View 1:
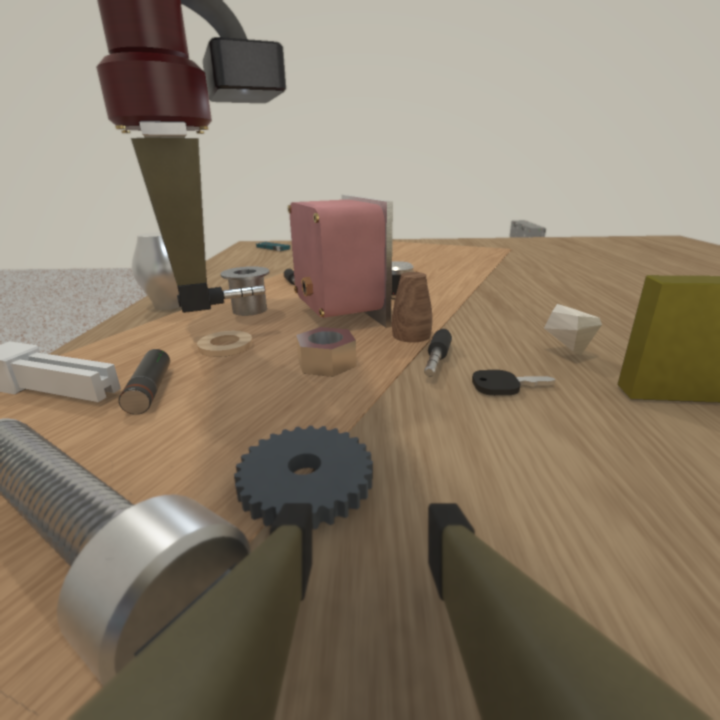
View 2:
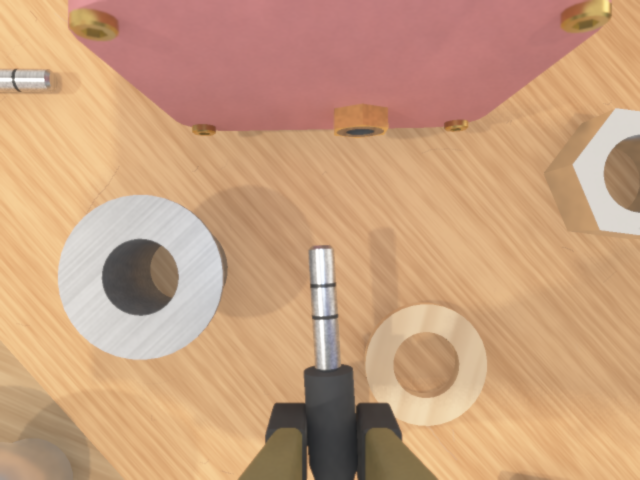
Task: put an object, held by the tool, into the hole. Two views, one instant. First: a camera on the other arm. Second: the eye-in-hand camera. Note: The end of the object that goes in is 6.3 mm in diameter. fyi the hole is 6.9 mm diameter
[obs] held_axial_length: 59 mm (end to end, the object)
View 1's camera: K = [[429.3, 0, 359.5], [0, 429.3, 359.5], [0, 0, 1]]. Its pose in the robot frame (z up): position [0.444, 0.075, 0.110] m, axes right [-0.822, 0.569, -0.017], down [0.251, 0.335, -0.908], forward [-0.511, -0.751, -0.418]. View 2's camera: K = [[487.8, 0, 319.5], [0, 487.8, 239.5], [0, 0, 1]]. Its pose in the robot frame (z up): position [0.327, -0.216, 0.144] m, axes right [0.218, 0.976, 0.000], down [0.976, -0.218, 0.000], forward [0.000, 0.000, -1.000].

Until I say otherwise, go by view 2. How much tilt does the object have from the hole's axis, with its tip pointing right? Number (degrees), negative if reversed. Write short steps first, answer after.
Tip at (320, 245)
50 mm back along its center line: (333, 453)
If it were straight, that would be at (324, 453)
The difference has a component of 8.7 px right
At about 4.16 px/mm, that's 8.7 / 4.16 = 2.1 mm
Its rear end leans asin(2.1 / 50) = 2° that way, so its tip points left
Final answer: -2
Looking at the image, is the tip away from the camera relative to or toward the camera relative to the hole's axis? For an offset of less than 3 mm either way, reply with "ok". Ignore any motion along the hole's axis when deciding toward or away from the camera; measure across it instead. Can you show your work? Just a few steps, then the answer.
View 2: tip at (320, 245), hole at (360, 131)
View 1: tip at (264, 289), hole at (304, 287)
Let g be the gap along the axis, d the offset away from view 2's camera, and s the offset to the right in view 2
s ≈ -9.9 mm
In view 2 it looks 26.2 mm out along the axis: 0.98 g + 0.21 d + 0.01 s = 26.2
In view 1 it looks -1.7 mm across the axis (down is positive): 0.98 d + 0.22 s = -1.7
Solving: g = 26.7 mm, d = 0.5 mm
Final answer: ok
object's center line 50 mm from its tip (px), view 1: (192, 299)
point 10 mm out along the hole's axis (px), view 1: (290, 288)
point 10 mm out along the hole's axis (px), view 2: (360, 173)
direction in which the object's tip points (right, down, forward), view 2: [-0.06, -1.00, 0.00]
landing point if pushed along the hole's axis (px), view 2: (318, 133)
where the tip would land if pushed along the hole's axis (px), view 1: (300, 285)
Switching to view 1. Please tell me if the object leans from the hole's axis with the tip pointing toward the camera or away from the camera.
away
